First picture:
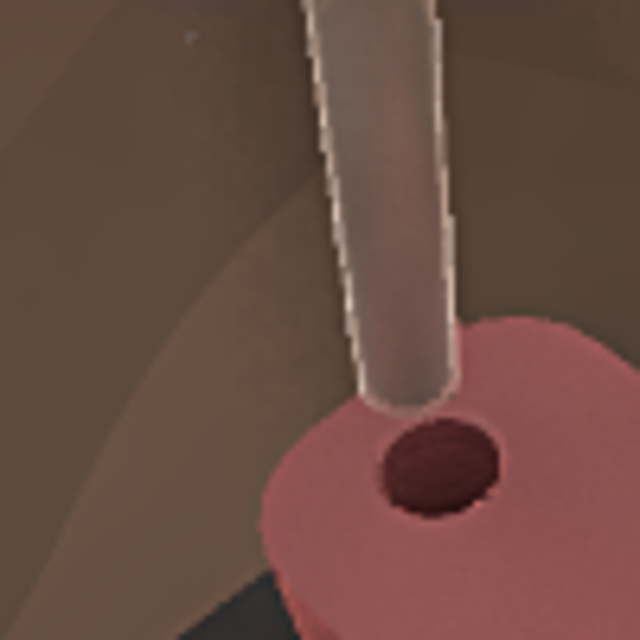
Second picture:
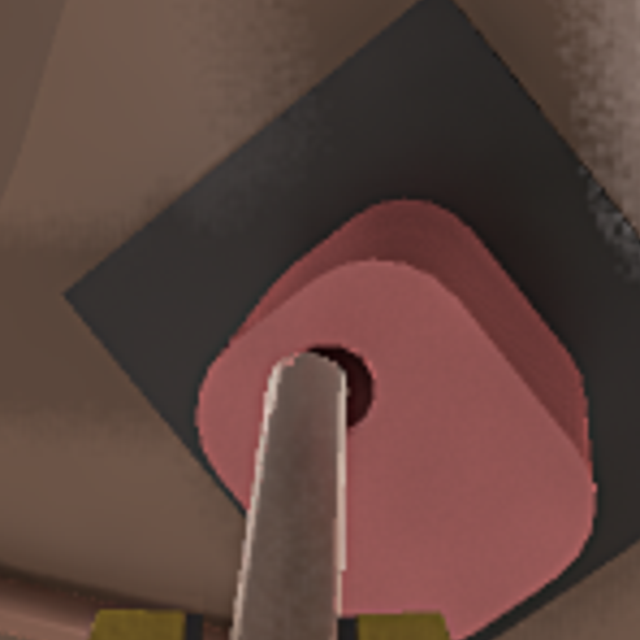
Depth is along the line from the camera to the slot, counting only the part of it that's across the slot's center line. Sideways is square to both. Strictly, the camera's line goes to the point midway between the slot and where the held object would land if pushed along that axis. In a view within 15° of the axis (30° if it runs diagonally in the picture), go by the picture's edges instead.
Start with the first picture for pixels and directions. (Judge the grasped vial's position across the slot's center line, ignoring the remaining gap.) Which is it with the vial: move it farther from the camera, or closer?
Move it closer to the camera, 3 mm.
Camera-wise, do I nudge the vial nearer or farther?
nearer
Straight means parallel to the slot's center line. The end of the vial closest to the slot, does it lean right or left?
It leans left.
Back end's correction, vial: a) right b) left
b
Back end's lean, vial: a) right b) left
a
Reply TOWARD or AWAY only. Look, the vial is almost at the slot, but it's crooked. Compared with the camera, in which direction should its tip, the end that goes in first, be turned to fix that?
TOWARD
